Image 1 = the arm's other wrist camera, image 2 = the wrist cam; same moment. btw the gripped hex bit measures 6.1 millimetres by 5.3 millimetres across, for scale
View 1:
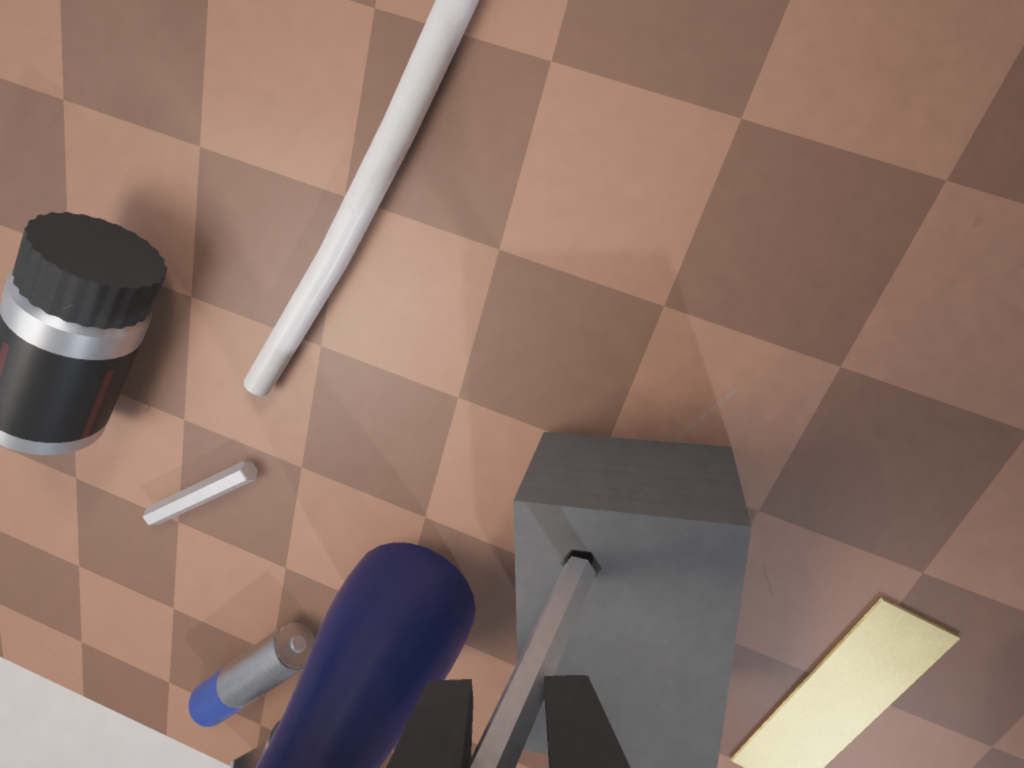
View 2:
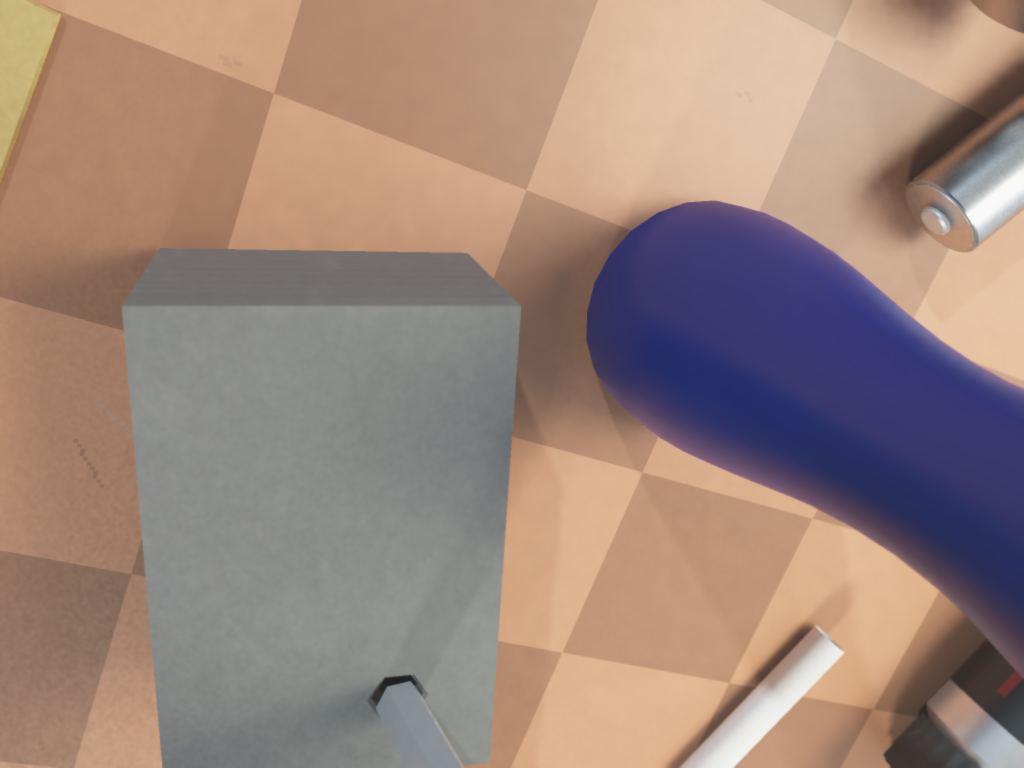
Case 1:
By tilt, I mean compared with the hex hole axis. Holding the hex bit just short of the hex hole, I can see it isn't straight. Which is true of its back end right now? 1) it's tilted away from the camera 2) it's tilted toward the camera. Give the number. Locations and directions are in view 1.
1
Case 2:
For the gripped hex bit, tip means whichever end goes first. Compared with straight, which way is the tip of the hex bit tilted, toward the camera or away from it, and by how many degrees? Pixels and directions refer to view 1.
Toward the camera, 7°
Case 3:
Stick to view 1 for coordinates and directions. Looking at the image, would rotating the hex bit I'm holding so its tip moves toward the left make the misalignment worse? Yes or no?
No
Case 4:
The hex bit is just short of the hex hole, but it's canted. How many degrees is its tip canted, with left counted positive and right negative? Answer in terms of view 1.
-9°
